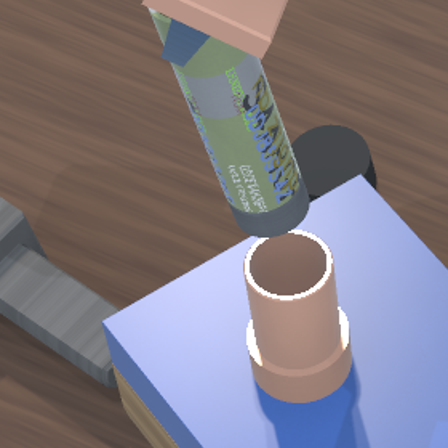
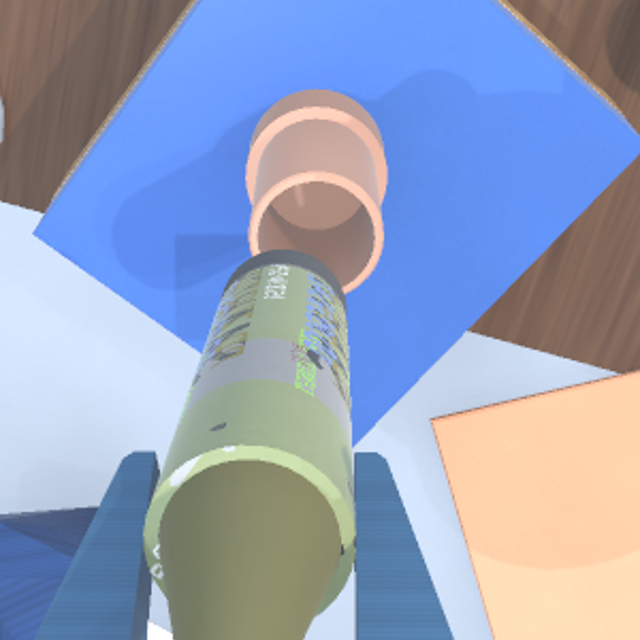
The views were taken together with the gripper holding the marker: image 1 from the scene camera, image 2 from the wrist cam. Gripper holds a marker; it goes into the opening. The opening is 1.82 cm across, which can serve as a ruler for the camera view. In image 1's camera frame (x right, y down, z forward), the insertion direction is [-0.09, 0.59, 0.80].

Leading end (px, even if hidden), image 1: [273, 210]
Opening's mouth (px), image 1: [288, 264]
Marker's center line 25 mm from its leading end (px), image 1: [245, 138]
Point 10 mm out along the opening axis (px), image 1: [284, 238]
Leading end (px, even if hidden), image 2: [283, 309]
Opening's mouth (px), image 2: [316, 238]
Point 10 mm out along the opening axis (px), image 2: [315, 263]
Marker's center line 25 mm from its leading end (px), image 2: [275, 367]
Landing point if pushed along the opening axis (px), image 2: [288, 239]
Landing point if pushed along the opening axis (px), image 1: [283, 278]
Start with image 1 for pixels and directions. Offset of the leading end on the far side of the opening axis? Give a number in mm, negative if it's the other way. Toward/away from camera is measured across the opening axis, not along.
-4.0
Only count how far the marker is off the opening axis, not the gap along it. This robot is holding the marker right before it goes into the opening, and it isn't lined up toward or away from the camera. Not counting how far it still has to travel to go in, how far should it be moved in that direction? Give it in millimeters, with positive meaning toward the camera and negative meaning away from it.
-4.0 mm
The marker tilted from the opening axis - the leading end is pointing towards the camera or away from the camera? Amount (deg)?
3° towards
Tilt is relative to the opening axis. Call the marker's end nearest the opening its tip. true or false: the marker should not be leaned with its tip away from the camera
false
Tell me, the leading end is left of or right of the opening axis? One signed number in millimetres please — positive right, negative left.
-1.7
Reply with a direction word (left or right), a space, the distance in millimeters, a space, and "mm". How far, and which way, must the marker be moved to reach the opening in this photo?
right 1.7 mm
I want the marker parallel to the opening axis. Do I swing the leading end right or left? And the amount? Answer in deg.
8° left
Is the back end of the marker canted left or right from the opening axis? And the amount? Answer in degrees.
8° left
